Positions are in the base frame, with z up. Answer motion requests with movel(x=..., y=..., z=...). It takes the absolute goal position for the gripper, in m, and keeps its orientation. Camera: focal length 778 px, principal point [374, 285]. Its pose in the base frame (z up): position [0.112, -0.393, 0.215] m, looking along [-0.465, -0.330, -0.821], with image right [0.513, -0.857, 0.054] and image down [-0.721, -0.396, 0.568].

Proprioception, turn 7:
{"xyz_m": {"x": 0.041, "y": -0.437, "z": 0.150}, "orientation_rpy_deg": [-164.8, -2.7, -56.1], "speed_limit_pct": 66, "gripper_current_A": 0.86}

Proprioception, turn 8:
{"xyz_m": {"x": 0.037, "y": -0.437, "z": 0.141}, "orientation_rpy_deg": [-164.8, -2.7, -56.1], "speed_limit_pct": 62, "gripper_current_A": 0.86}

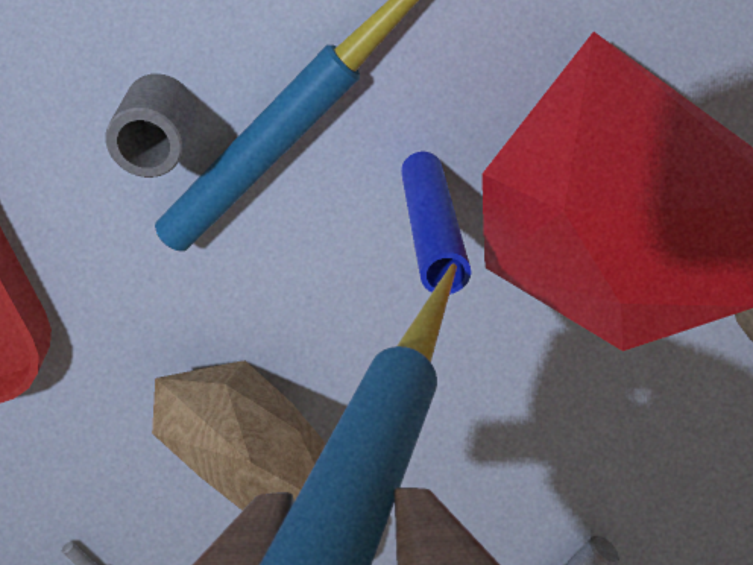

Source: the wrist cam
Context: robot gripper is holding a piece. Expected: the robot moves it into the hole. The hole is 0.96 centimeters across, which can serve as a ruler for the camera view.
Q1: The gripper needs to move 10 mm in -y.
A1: movel(x=0.037, y=-0.447, z=0.141)
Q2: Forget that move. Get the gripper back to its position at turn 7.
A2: movel(x=0.041, y=-0.437, z=0.150)
